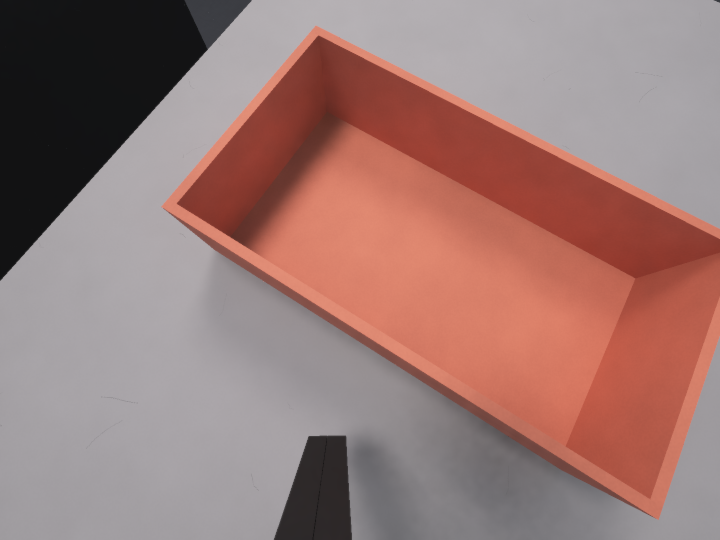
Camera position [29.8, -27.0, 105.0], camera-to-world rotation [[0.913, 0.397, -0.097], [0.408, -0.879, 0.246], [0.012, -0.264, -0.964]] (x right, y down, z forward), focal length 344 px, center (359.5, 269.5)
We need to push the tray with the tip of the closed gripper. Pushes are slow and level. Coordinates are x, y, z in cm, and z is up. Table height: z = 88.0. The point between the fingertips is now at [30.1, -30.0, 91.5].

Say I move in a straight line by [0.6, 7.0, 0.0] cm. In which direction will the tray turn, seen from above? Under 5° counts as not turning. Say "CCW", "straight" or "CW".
straight

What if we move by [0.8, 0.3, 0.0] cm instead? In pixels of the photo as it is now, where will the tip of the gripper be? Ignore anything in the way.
[351, 449]

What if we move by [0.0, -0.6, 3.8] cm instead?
[305, 510]

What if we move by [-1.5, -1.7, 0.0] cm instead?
[269, 477]

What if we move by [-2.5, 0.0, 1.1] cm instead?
[256, 422]
